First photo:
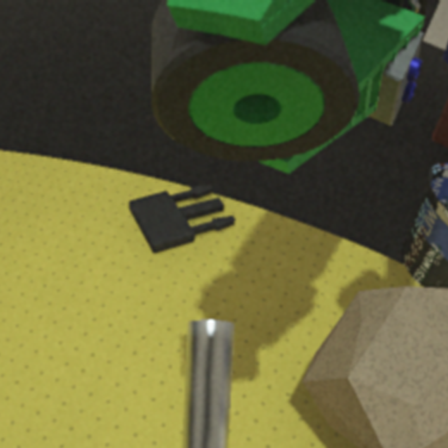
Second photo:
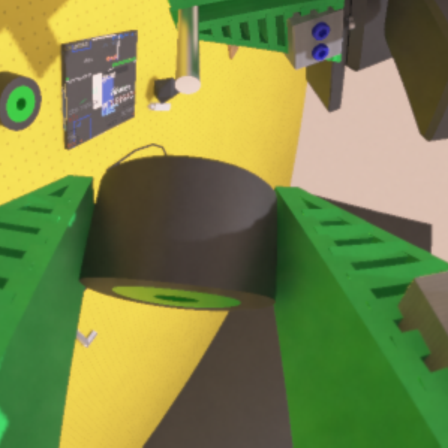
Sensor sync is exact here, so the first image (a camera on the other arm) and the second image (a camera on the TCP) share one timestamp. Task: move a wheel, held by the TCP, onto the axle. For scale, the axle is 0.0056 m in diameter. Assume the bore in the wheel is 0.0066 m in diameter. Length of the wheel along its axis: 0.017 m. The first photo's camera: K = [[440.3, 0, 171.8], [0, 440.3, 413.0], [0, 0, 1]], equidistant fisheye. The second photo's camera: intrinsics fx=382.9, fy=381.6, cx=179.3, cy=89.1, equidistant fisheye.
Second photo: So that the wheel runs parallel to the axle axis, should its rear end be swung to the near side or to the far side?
near side

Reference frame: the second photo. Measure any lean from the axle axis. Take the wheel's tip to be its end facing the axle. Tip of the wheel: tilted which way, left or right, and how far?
5° to the right

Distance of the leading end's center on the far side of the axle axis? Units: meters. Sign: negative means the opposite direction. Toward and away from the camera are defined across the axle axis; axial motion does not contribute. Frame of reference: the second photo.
-0.005
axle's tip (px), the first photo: [210, 323]
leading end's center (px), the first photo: [257, 109]
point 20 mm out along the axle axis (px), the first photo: [215, 171]
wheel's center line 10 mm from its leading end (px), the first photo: [249, 61]
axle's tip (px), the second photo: [187, 85]
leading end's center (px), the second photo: [187, 195]
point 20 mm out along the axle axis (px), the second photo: [186, 162]
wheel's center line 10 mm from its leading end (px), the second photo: [181, 255]
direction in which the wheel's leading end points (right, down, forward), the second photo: [0.11, -0.77, 0.62]
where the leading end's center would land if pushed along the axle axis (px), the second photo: [189, 66]
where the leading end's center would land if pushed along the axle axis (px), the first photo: [257, 324]

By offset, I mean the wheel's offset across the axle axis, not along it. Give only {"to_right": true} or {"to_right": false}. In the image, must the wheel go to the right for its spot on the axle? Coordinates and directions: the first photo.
{"to_right": false}

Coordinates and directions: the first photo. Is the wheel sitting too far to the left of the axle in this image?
No
